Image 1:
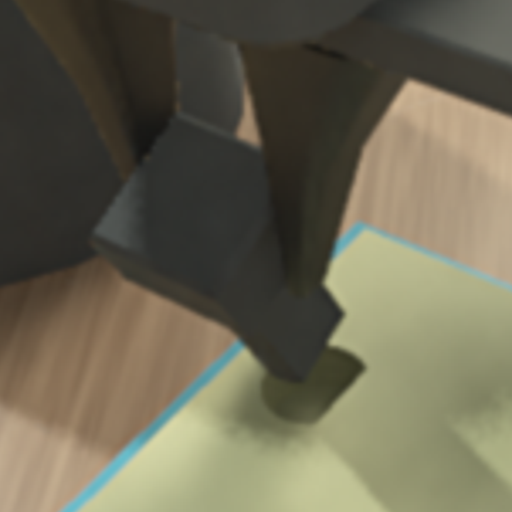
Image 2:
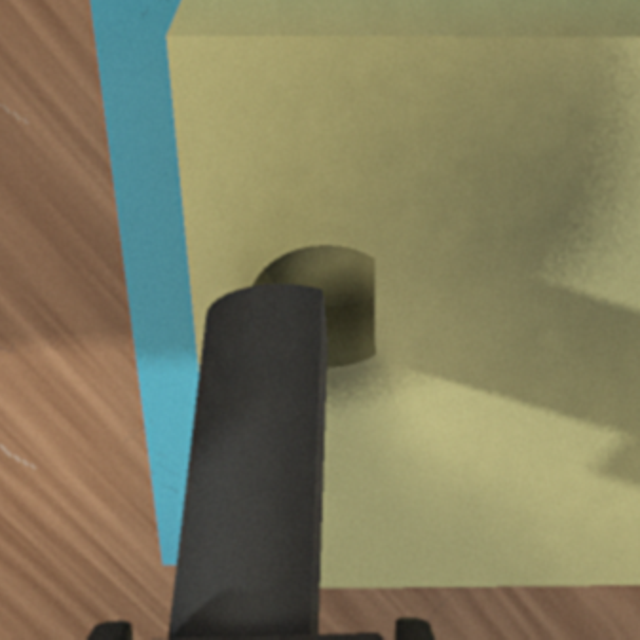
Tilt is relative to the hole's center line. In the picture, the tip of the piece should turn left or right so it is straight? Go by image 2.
right

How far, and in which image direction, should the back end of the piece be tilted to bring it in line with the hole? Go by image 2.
4° to the left

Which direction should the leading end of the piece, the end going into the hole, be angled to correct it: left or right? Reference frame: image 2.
right

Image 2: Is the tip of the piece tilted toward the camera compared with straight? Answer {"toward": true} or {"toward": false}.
{"toward": true}

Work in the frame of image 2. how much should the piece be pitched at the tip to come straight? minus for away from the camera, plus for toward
-21°

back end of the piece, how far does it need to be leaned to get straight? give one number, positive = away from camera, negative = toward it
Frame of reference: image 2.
-21°

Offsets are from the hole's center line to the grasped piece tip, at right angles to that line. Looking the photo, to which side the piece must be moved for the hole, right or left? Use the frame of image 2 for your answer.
Right

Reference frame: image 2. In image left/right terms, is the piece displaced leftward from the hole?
Yes

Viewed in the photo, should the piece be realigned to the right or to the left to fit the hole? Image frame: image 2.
Right

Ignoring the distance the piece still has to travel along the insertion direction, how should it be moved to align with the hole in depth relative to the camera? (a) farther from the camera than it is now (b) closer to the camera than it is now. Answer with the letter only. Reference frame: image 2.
a

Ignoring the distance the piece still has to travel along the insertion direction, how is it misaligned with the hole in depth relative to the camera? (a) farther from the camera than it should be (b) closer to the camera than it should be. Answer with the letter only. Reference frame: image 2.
b

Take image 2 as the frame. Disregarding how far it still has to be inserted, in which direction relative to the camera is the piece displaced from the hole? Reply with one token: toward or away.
toward
